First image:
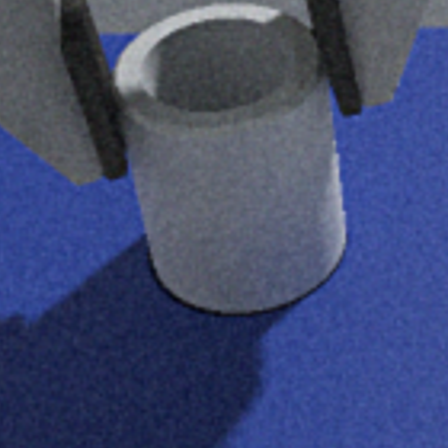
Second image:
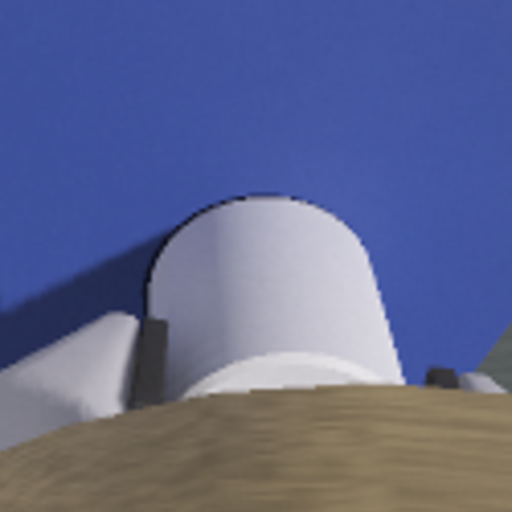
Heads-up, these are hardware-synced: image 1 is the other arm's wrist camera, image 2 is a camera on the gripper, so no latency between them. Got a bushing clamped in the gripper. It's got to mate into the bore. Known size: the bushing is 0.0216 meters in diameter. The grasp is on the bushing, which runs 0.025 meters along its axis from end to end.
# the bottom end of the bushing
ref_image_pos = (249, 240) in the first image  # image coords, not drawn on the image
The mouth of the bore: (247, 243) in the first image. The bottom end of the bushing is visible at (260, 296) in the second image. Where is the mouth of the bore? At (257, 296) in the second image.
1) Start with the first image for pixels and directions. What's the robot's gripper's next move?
It's lined up and straight, so push it straight in.
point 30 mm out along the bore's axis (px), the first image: (208, 22)
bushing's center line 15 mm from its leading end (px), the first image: (230, 137)
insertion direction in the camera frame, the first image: [0.07, 0.74, 0.67]
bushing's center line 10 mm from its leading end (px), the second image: (270, 357)
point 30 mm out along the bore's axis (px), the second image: (290, 509)
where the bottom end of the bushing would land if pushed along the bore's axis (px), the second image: (260, 294)
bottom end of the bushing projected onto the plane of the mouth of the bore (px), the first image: (249, 242)
